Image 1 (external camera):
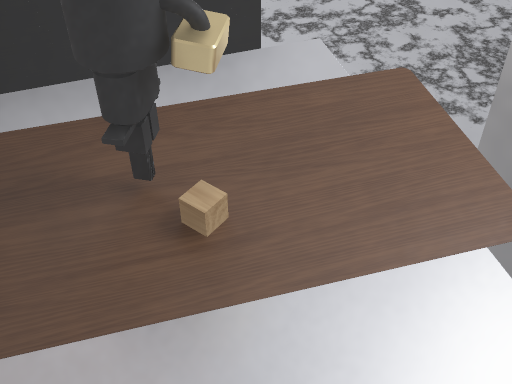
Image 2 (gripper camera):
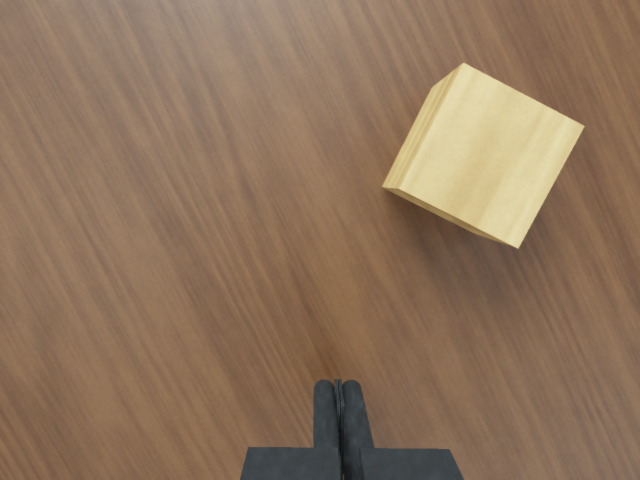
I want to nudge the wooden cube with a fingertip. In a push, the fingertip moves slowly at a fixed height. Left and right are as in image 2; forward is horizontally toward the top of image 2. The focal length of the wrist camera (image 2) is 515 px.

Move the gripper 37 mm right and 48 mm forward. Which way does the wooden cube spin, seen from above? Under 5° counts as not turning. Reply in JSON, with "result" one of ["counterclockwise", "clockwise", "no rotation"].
{"result": "counterclockwise"}

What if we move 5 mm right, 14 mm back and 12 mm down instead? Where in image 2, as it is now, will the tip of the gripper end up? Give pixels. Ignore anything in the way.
(353, 443)

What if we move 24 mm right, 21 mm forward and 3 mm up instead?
(437, 335)
